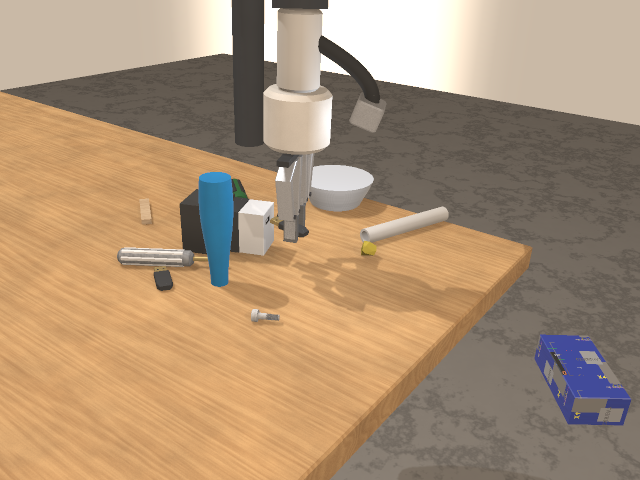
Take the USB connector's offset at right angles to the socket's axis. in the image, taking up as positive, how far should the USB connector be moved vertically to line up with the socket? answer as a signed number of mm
-1.9 mm
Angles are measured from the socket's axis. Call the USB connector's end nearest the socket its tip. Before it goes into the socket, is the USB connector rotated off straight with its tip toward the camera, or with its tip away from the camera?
It's rotated with its tip away from the camera.
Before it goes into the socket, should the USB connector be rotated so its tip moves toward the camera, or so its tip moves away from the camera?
It should be rotated so its tip moves toward the camera.
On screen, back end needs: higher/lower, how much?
Higher, 15.6°
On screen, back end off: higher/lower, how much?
Lower, 15.6°
